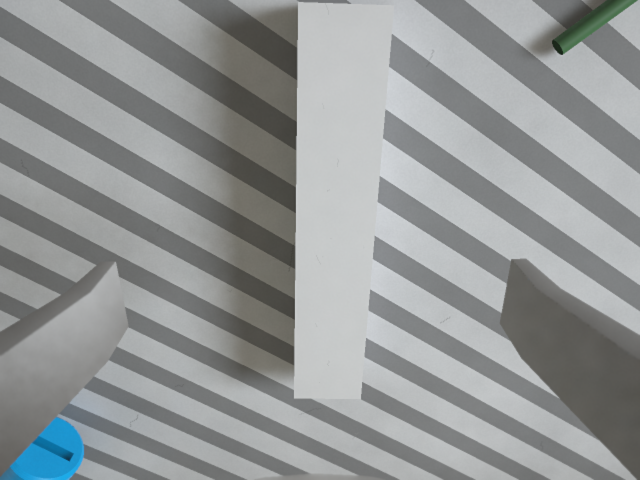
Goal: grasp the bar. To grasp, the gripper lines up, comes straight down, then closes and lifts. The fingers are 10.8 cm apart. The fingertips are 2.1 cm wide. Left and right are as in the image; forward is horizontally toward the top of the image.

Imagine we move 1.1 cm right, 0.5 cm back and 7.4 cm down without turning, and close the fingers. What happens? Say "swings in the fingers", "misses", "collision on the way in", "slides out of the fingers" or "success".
success
